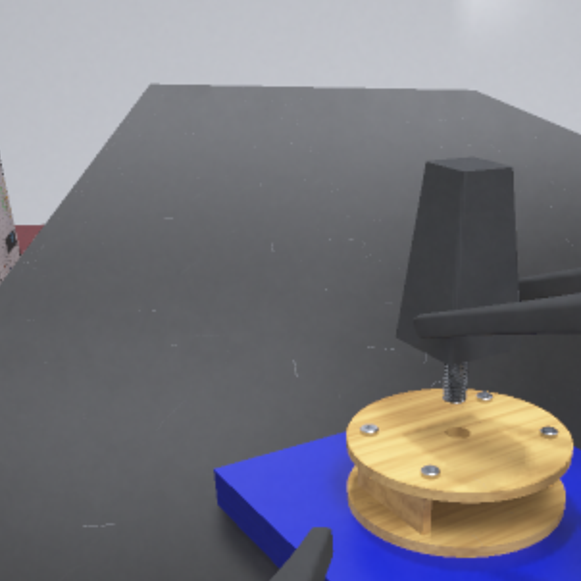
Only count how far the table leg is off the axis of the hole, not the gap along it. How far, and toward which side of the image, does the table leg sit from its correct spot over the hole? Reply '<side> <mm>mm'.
left 2mm
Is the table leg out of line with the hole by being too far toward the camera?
No
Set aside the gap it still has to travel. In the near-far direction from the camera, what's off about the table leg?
It's too far from the camera.
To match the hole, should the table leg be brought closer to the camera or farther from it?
Closer
